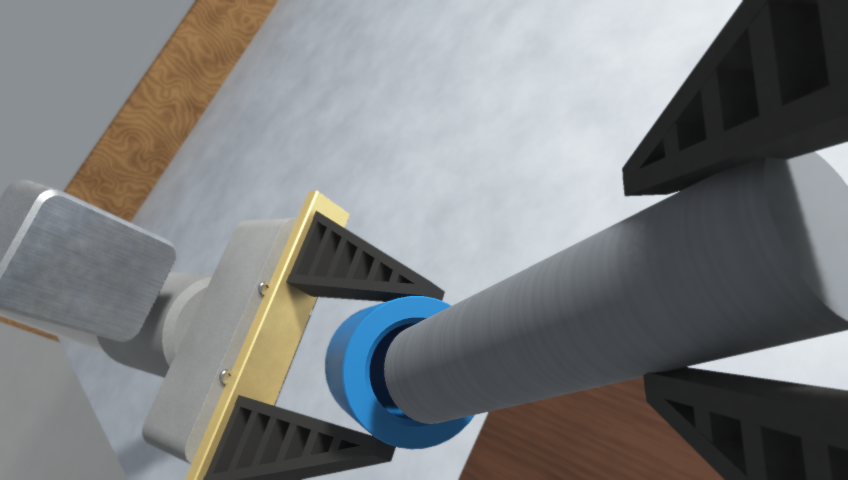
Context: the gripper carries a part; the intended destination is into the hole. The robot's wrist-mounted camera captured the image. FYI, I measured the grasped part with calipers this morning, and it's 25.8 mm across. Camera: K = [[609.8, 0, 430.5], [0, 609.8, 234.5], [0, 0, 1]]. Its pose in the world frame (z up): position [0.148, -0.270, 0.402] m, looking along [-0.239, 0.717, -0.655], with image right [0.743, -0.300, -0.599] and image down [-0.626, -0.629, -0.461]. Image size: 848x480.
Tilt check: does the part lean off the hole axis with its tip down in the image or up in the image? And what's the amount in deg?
down, 13 degrees
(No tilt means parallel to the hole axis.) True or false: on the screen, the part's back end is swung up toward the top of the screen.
True
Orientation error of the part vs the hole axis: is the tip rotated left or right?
left
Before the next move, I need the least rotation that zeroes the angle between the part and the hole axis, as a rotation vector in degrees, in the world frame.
[-1, -13, -15]
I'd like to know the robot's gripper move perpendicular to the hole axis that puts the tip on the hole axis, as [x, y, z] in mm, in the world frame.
[-0.2, 0.0, 0.2]
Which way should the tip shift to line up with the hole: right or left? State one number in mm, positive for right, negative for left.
-0.3
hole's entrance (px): [417, 371]
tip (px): [428, 372]
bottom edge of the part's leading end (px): [433, 423]
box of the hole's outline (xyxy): [370, 322, 463, 420]
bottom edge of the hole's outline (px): [417, 420]
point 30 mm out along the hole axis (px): [448, 377]
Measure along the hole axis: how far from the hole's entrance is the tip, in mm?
Hard to tell when looking along the axis: roughly 2 to 21 mm. A look from the side would help.
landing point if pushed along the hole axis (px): [418, 371]
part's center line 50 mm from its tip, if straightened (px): [497, 387]
